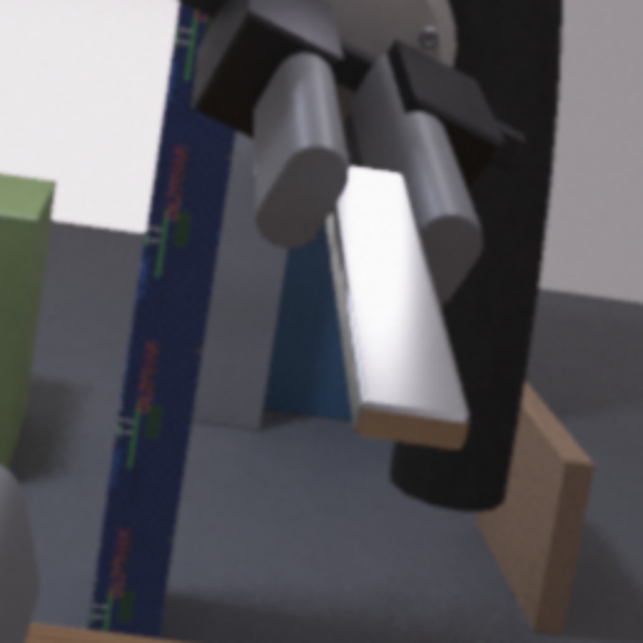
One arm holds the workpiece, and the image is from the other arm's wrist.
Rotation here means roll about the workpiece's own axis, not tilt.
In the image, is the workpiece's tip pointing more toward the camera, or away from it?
Toward
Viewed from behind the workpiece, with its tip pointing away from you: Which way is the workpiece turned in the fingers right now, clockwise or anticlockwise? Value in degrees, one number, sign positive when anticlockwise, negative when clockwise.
-19.7
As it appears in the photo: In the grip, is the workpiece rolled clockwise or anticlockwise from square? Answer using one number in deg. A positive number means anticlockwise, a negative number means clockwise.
19.7
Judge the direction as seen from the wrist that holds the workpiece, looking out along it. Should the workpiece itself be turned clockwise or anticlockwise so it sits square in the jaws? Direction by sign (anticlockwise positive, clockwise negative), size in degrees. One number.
19.7
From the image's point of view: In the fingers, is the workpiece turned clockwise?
No
